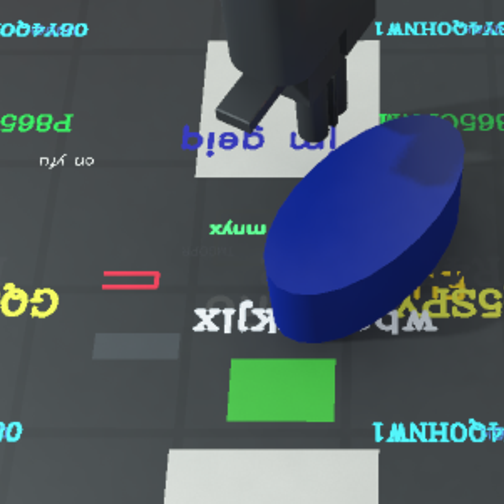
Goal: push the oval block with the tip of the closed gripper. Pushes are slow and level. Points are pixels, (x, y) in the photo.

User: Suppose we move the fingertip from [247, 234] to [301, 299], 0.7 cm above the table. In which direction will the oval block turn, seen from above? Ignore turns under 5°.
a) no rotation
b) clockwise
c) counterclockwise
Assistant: c

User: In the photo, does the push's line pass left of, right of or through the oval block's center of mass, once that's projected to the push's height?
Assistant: Left of it

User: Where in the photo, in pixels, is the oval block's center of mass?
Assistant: [367, 227]
